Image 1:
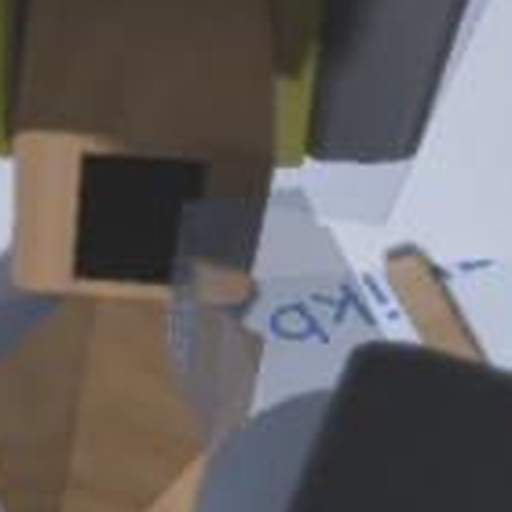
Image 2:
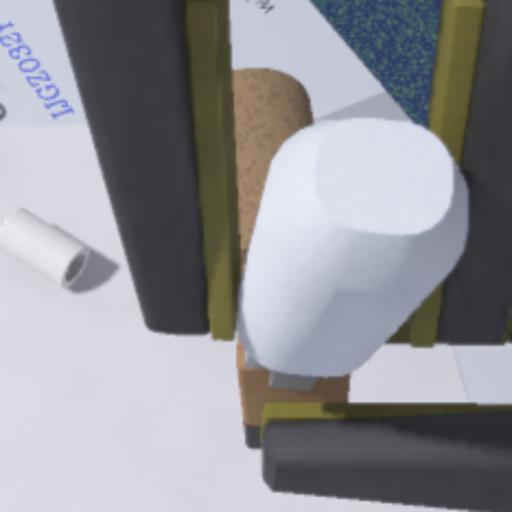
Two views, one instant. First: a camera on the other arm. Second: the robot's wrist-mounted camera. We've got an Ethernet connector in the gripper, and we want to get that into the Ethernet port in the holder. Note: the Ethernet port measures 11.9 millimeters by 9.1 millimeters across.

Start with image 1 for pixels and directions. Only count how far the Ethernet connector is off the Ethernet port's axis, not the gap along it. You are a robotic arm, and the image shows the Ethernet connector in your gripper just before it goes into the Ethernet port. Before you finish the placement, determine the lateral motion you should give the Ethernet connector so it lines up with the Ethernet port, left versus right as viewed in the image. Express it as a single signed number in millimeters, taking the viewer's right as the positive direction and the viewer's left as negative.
-5.1 mm
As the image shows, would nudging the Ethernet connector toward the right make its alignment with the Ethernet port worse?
Yes
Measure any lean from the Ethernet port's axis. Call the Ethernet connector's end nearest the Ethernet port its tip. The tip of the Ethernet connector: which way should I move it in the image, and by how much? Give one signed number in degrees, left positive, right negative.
-18°
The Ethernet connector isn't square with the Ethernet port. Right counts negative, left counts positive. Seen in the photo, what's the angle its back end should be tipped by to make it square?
18°
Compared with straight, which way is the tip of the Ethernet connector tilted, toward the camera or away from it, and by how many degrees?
Away from the camera, 7°
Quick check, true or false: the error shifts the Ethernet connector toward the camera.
False
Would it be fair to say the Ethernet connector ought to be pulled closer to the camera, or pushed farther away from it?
pulled
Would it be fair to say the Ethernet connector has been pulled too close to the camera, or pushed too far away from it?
pushed
